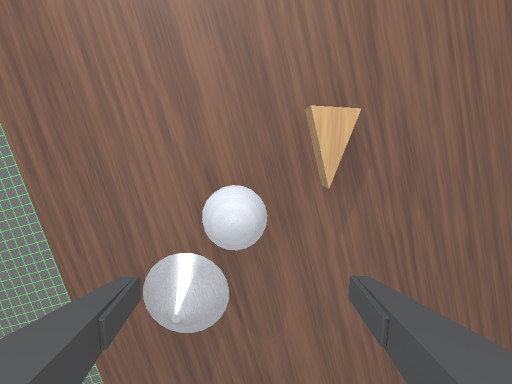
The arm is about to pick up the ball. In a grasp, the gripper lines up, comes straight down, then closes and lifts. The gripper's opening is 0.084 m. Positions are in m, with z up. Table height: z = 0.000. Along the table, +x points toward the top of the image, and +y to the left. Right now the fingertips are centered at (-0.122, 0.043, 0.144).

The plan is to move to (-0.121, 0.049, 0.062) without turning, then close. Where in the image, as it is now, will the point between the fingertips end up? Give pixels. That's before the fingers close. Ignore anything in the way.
(237, 229)

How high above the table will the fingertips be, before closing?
0.062 m

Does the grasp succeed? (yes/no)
no
